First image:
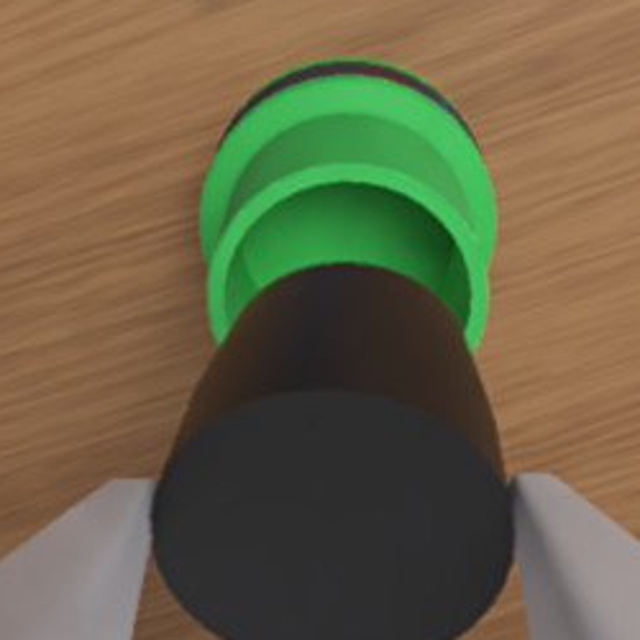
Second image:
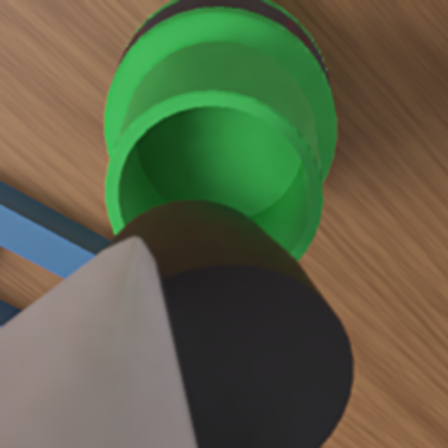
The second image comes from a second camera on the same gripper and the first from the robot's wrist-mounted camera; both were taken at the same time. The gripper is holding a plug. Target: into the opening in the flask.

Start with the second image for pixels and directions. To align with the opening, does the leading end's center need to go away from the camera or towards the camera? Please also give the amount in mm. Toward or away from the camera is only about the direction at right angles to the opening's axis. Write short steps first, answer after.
The second image: leading end at (190, 288), opening at (214, 202)
The first image: leading end at (347, 367), opening at (348, 299)
Let g be the gap along the axis, d the offset away from the second image's camera, and s the offset to the right in the second image
s ≈ -2.4 mm
In the second image it looks 12.7 mm out along the axis: 0.41 g + 0.91 d + 0.02 s = 12.7
In the first image it looks 7.5 mm out along the axis: 0.37 g - 0.51 d + 0.78 s = 7.5
Solving: g = 27.5 mm, d = 1.6 mm
Final answer: Towards, 1.6 mm
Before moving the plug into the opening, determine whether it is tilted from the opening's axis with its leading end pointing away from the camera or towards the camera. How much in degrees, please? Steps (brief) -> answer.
Leading end at (190, 288)
20 mm back along its center line: (210, 360)
If it were straight, that would be at (180, 366)
The difference has a component of 7.7 px towards the camera
At about 6.36 px/mm, that's 7.7 / 6.36 = 1.2 mm
Its rear end leans asin(1.2 / 20) = 3° that way, so its leading end points away from the camera
Final answer: Away, 3 degrees
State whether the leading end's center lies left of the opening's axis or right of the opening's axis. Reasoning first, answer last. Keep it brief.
Leading end at (190, 288), opening at (214, 202)
Gap along the axis ≈ 27.4 mm
Pushed straight in, it lands at (199, 208)
Its miss has a component of 13.8 px left
Scale that way ≈ 5.85 px/mm
Offset = 13.8 / 5.85 = 2.4 mm
Final answer: Left
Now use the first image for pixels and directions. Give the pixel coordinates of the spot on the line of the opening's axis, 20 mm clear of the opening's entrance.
(347, 362)
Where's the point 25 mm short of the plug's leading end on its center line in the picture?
(333, 522)
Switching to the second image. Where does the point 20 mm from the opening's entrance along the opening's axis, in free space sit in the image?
(209, 257)
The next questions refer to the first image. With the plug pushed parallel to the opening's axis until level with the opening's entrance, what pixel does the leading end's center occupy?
(348, 279)
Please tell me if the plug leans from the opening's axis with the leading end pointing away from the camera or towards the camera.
Towards
